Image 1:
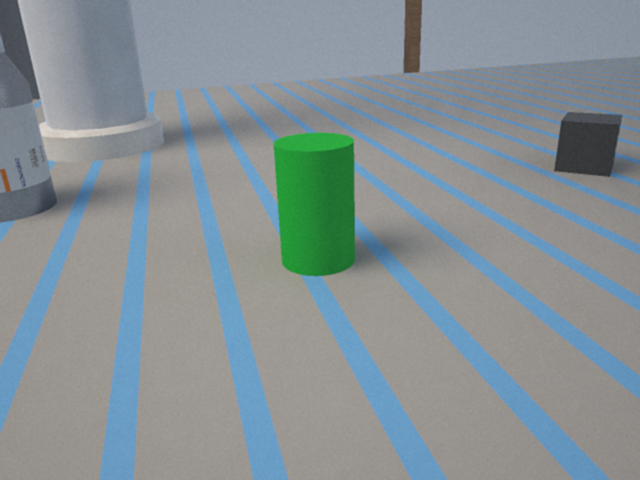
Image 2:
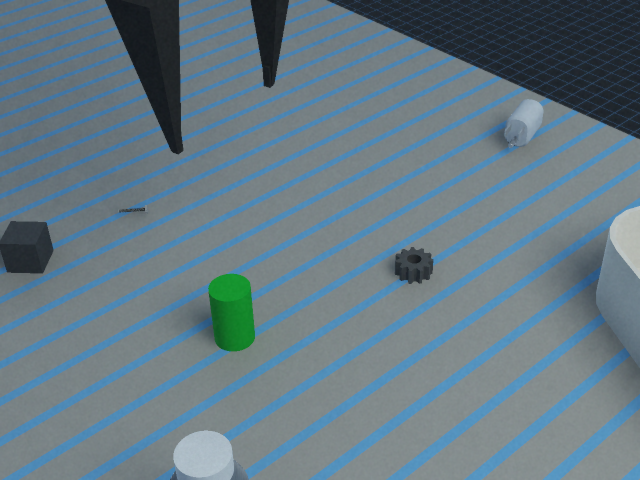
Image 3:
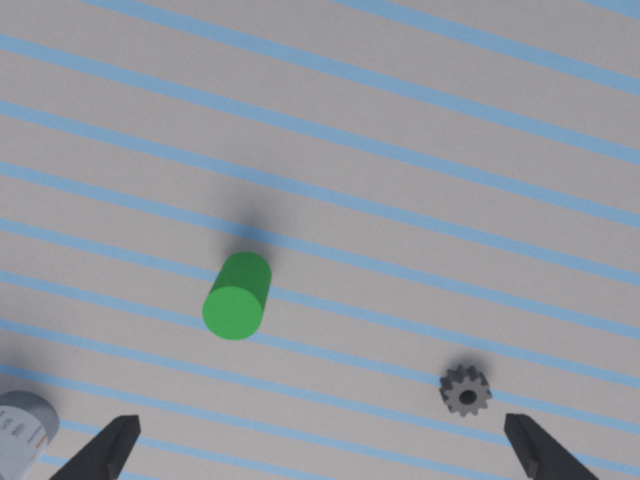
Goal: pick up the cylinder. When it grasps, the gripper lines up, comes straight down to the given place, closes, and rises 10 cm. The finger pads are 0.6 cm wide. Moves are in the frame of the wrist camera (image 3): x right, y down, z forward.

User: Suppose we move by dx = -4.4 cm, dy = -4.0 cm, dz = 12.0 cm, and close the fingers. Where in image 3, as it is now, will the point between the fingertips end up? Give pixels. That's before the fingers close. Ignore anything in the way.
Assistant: [234, 252]

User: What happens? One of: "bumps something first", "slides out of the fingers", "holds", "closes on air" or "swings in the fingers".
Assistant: closes on air

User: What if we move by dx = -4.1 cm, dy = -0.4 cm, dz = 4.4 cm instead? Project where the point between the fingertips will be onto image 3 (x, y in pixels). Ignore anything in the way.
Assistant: [204, 363]

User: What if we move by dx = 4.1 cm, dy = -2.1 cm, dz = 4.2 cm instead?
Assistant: [441, 314]

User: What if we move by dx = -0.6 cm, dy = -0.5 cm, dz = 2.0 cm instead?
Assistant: [302, 378]
